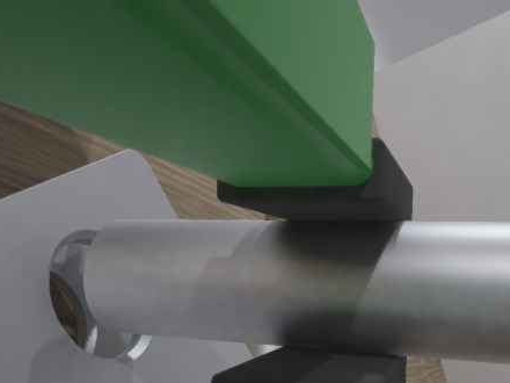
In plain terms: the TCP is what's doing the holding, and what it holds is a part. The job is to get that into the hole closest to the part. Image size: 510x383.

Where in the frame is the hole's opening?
(107, 295)
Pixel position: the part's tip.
(123, 276)
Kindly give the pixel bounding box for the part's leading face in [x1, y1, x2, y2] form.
[83, 219, 155, 332]
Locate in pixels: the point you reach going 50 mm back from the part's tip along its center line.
(332, 285)
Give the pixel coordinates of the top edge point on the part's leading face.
(116, 219)
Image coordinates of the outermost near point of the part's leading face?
(84, 289)
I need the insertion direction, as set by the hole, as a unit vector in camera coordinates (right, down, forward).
[-0.89, 0.29, 0.35]
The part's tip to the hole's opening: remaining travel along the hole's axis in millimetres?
7.4 mm
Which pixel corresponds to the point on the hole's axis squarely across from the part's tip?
(131, 286)
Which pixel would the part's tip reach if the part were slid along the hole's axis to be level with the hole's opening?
(99, 285)
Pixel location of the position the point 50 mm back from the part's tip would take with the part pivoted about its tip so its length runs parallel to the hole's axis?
(316, 202)
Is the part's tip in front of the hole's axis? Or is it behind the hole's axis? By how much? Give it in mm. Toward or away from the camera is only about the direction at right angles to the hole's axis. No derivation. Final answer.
in front, 1.2 mm
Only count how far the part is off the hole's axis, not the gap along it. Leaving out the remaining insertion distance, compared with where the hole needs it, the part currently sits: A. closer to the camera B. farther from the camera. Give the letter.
A
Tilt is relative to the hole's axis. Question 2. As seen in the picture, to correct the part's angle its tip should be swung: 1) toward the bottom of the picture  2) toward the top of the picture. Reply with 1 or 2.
1
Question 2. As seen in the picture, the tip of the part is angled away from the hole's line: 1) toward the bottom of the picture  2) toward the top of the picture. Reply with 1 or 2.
2
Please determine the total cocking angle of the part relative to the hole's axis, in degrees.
20°
